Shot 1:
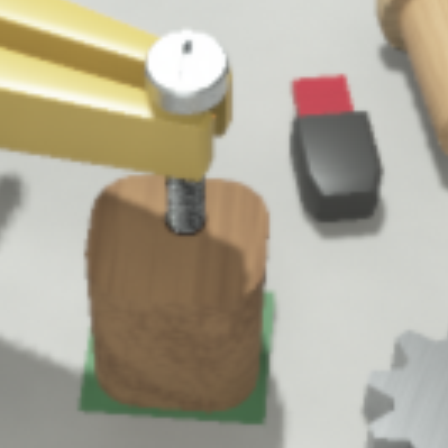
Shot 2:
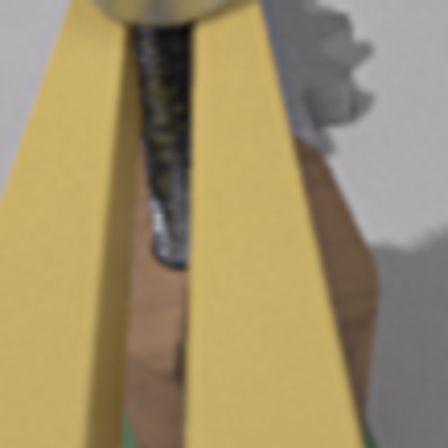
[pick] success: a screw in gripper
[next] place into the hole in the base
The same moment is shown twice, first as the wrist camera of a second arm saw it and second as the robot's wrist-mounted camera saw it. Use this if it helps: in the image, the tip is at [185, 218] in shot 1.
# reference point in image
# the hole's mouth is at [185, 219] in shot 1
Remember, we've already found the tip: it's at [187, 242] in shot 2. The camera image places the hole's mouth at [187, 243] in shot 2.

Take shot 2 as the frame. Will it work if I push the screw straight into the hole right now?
Yes. It's lined up and straight, so guide it straight in.
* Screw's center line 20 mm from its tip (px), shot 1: [185, 154]
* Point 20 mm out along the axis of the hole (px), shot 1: [185, 155]
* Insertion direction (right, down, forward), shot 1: [0.05, 0.47, 0.88]
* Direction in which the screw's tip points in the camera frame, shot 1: [0.05, 0.47, 0.88]
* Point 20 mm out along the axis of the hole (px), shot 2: [176, 124]
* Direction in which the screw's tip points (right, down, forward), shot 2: [0.05, 0.76, 0.65]
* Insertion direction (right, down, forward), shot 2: [0.05, 0.76, 0.65]
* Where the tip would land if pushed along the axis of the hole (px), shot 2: [187, 243]
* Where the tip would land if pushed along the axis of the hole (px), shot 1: [185, 219]
